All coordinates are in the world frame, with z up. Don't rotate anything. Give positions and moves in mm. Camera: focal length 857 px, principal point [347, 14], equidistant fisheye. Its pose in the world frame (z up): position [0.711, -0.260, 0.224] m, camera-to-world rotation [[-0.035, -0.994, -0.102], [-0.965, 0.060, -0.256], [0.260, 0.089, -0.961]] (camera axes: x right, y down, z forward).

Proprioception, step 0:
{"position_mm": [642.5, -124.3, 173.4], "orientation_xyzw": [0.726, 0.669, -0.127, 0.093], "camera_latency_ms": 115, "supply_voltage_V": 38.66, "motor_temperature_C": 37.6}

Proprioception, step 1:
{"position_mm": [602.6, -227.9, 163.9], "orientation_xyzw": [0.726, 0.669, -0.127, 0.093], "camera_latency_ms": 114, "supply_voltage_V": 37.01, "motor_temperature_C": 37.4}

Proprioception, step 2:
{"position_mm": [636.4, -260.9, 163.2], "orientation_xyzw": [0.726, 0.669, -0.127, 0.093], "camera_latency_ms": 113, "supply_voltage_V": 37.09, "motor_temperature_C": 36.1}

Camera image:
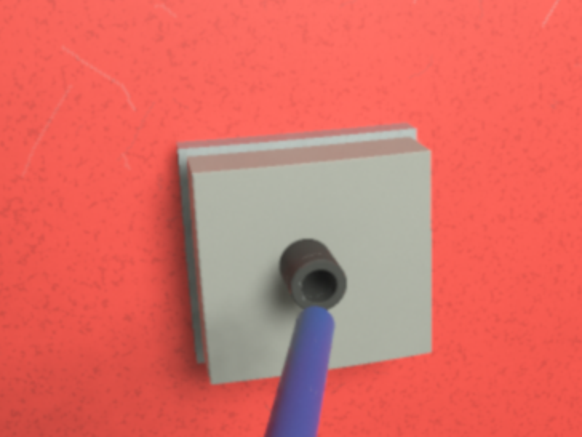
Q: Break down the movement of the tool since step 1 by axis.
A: [33.8, -33.0, -0.7]

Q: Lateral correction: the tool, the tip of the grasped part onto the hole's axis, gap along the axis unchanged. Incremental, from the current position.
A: [-0.8, -5.8, 0.0]
